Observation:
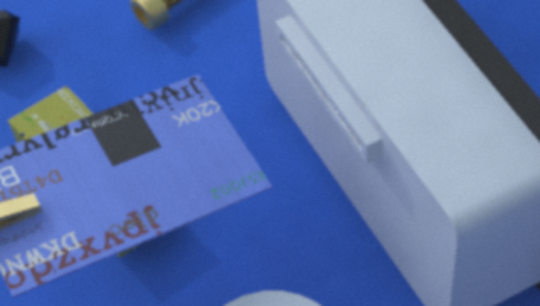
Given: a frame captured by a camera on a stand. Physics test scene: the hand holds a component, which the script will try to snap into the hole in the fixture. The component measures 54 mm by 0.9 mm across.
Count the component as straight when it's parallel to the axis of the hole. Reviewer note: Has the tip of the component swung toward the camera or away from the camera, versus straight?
The tip has swung 2° away from the camera.
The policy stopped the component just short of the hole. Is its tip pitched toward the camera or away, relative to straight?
Its tip is pitched away from the camera.
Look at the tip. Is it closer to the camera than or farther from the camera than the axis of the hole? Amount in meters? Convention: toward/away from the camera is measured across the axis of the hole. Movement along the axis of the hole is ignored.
closer, 0.0005 m
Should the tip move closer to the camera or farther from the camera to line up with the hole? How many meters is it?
farther, 0.0005 m
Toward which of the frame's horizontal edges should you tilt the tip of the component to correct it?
Toward the top edge
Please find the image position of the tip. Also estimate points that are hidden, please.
[234, 129]
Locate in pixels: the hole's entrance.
[319, 90]
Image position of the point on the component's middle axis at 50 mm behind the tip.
[91, 186]
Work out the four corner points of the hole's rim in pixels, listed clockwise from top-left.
[281, 35], [360, 145], [360, 149], [281, 40]
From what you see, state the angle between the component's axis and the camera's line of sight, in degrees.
76 deg
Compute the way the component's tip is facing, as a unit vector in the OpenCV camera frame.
[0.86, -0.41, 0.31]
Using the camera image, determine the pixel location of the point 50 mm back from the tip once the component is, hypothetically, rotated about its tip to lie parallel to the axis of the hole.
[92, 191]
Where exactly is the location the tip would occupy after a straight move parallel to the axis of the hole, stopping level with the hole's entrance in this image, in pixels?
[320, 91]
